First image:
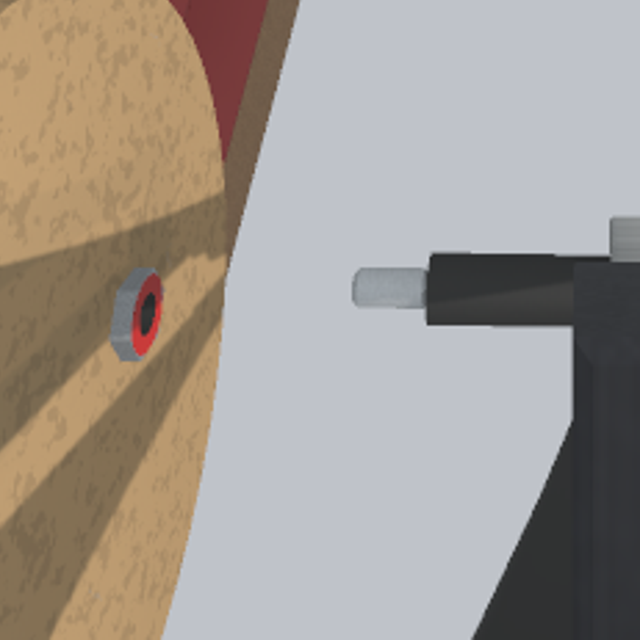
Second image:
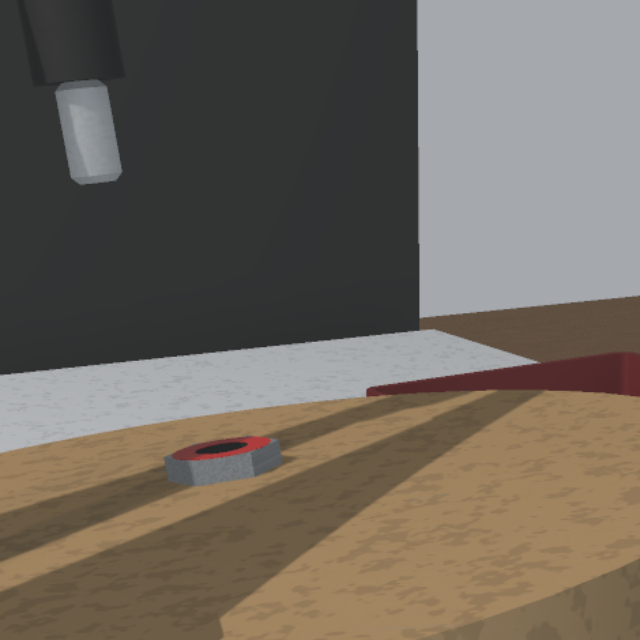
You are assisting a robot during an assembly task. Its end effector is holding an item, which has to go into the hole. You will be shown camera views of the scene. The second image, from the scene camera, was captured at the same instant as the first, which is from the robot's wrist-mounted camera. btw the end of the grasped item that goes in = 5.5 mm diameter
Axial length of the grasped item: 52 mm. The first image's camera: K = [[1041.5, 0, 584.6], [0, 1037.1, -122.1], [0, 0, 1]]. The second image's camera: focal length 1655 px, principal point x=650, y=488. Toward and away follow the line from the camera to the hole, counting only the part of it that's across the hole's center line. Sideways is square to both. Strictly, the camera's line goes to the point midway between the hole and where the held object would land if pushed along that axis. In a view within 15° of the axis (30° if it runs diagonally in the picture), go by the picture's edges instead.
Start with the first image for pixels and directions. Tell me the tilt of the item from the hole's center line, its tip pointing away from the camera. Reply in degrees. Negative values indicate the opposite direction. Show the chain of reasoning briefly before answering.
If it were straight, the item would be seen about 80° from end-on
It's seen about 80° from end-on
Its tail end leans 80 - 80 = 0°
Answer: 0
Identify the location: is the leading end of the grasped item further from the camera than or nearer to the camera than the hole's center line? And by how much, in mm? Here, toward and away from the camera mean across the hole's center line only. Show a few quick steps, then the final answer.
The first image: tip at x=354, y=287, hole at x=147, y=313
The second image: tip at x=98, y=182, hole at x=221, y=448
Let g be the gap along the axis, d the offset away from the first image's camera, and s the offset downward in the first image
s ≈ -4.0 mm
In the first image it looks 27.5 mm out along the axis: 0.94 g + 0.34 d = 27.5
In the second image it looks -8.1 mm across the axis (right is positive): 0.9 d + 0.43 s = -8.1
Solving: g = 31.8 mm, d = -7.1 mm
Answer: Nearer, 7.1 mm
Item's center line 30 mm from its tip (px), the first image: x=560, y=290
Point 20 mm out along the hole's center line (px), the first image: x=281, y=315
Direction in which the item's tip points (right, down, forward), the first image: [-1.00, -0.02, -0.02]
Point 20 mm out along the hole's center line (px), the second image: x=191, y=278
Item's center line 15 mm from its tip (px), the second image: x=72, y=44
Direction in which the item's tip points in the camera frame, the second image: [0.11, 0.97, 0.23]
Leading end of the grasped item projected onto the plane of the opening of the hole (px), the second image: x=150, y=458
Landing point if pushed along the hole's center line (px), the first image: x=134, y=284
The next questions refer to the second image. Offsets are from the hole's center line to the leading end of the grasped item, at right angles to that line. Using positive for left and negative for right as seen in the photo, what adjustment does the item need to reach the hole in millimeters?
-8.1 mm
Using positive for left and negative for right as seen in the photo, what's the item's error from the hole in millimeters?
+8.1 mm
